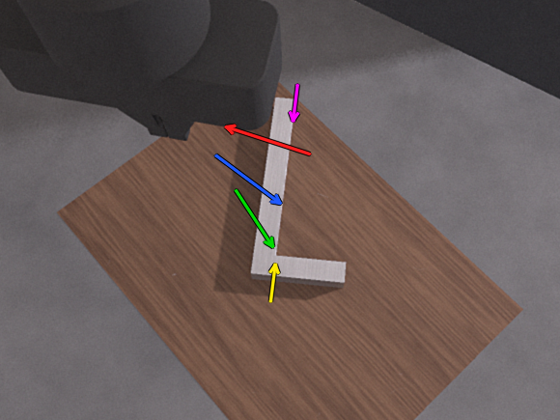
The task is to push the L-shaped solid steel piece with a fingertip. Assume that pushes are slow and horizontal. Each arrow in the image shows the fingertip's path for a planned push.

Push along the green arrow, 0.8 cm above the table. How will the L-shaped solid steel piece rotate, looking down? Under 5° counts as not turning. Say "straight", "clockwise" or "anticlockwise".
anticlockwise
